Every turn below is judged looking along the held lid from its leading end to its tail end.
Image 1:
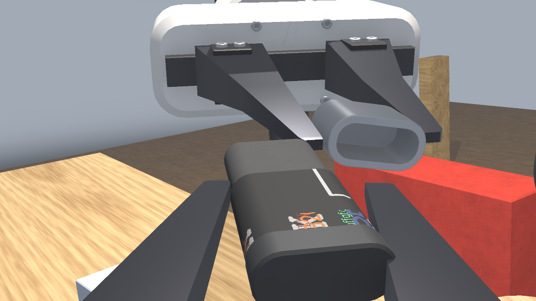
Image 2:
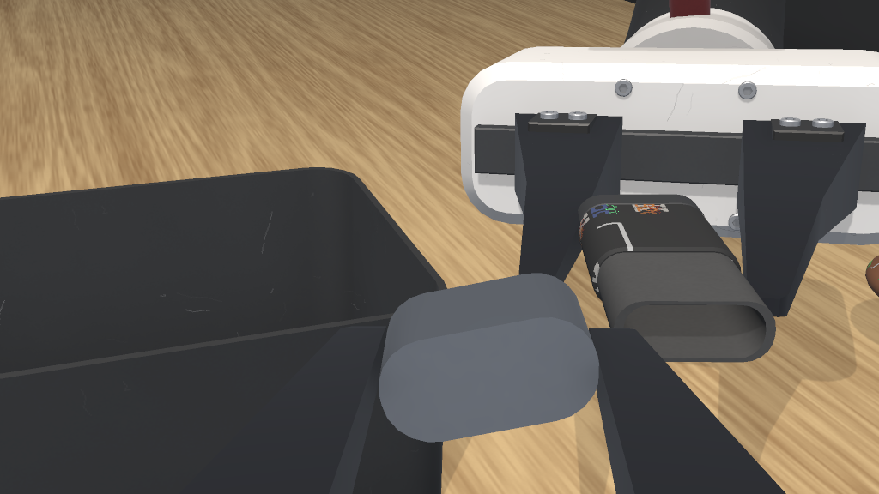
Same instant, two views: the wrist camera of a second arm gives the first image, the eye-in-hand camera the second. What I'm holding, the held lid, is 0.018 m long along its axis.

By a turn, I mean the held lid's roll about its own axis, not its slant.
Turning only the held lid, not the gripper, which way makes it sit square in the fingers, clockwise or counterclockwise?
counterclockwise
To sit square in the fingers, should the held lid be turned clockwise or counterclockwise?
counterclockwise
